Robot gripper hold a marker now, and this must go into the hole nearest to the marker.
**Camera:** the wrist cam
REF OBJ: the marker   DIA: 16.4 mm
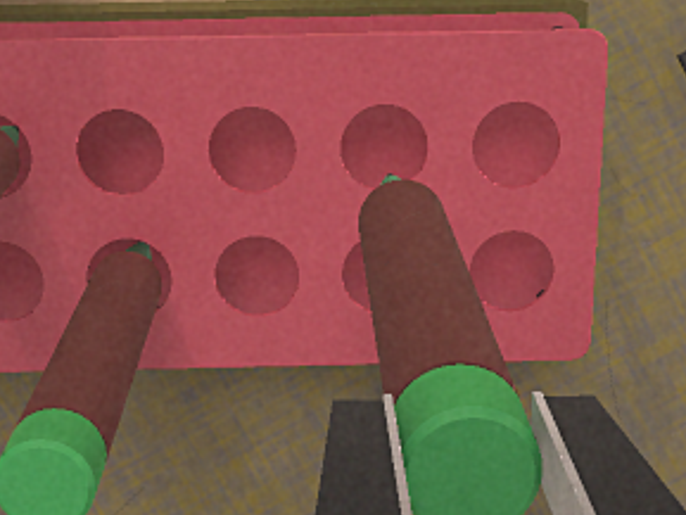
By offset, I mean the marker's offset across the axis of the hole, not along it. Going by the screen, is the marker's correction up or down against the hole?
The correction is up on the screen.
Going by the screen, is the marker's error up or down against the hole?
The error is down on the screen.
